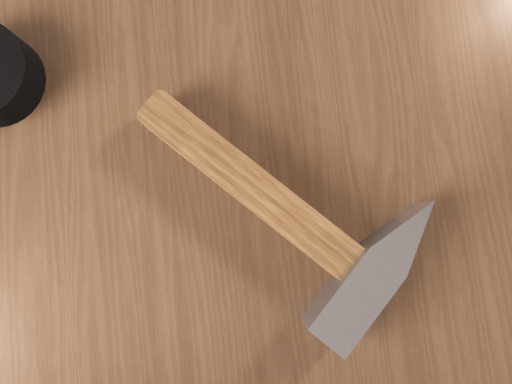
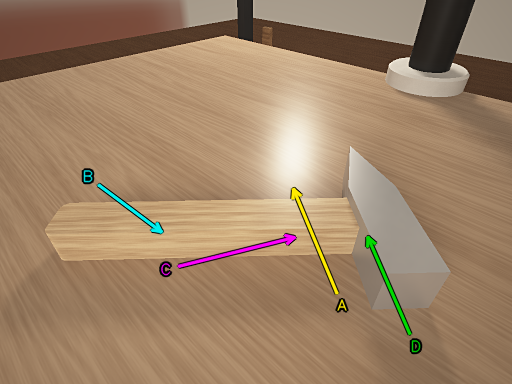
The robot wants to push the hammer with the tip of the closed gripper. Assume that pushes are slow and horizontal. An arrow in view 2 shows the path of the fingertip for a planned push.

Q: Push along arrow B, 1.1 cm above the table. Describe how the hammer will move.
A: It slides, and turns counterclockwise by about 10° (seen from above).
